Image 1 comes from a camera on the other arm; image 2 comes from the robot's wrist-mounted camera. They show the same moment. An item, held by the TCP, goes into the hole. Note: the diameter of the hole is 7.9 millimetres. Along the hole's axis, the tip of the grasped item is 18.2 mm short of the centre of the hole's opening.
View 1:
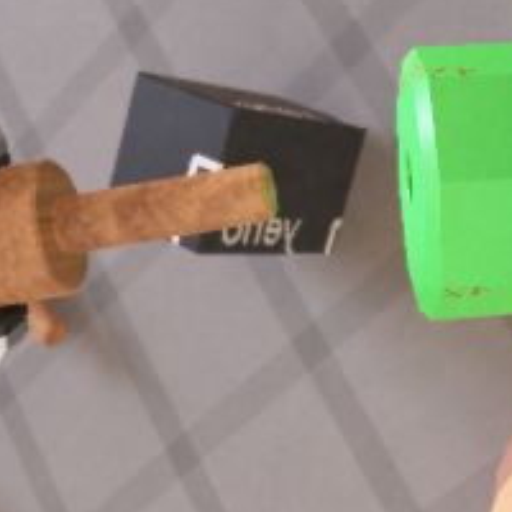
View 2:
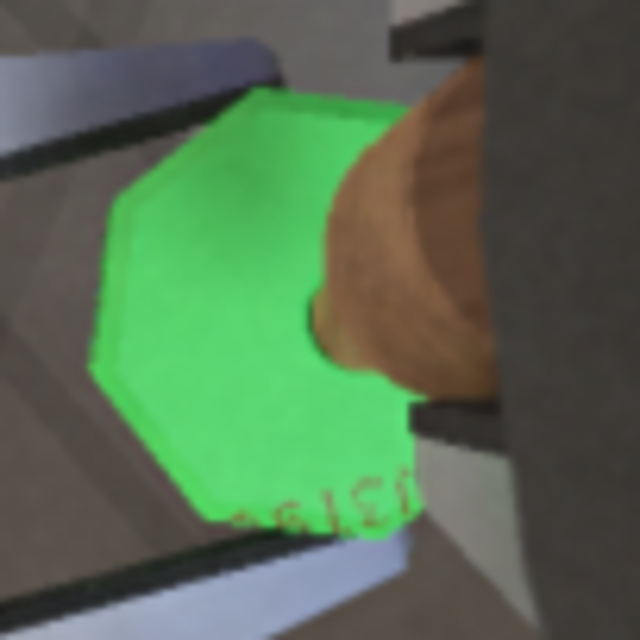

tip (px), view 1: (271, 191)
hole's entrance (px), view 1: (408, 178)
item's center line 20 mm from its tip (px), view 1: (121, 216)
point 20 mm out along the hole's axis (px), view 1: (258, 187)
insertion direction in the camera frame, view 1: [0.99, -0.07, 0.13]
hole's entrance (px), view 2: (359, 317)
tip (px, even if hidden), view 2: (364, 318)
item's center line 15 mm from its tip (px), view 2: (417, 288)
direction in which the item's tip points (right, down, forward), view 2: [-0.13, 0.12, 0.98]
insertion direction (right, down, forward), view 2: [-0.02, -0.01, 1.00]
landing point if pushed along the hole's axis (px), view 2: (337, 316)
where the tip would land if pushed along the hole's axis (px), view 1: (410, 182)

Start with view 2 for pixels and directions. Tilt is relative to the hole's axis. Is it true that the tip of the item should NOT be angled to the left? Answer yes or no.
yes

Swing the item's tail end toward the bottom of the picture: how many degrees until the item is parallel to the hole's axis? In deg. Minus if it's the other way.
8

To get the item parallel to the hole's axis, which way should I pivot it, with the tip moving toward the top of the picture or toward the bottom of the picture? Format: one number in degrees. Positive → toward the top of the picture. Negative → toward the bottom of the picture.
8

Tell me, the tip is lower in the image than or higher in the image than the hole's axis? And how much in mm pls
0.1 mm higher

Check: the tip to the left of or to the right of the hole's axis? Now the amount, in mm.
1.7 mm left

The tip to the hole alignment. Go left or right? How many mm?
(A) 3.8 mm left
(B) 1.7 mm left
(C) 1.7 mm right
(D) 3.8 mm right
C

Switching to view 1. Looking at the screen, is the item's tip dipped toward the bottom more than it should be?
No

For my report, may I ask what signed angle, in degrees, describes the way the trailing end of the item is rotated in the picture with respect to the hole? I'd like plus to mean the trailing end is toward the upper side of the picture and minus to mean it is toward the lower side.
-6°
